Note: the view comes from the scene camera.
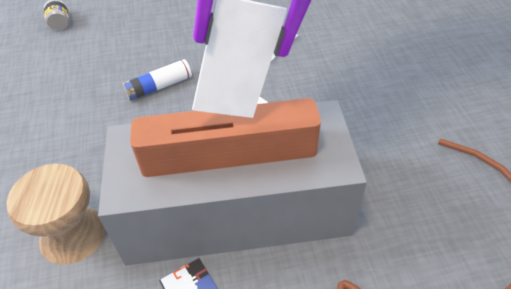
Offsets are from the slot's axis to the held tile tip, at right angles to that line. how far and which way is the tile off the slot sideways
13.6 mm right
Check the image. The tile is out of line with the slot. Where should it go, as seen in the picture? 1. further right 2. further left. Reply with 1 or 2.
2
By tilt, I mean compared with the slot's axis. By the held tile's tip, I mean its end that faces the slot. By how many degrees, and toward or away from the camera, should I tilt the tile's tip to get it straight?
9 degrees, away from the camera.
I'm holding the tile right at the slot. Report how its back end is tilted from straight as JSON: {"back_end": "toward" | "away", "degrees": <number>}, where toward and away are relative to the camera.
{"back_end": "away", "degrees": 9}
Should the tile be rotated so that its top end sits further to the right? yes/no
no
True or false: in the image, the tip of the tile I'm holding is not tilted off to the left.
False
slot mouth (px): [202, 128]
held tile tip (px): [223, 113]
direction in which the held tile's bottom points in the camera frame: [-0.26, 0.77, 0.59]
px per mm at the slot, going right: 1.6
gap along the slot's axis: 12.7 mm
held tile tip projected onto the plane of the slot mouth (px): [224, 127]
